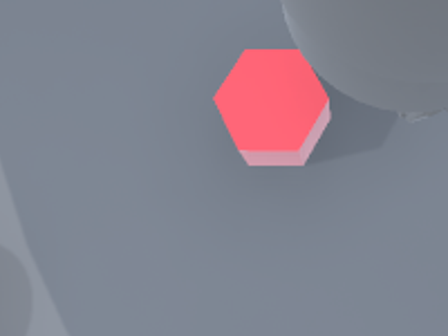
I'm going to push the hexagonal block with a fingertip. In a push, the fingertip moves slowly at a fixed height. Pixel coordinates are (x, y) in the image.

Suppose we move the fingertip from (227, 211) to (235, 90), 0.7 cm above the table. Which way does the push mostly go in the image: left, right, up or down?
up

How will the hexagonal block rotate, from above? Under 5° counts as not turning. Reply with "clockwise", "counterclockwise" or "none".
clockwise
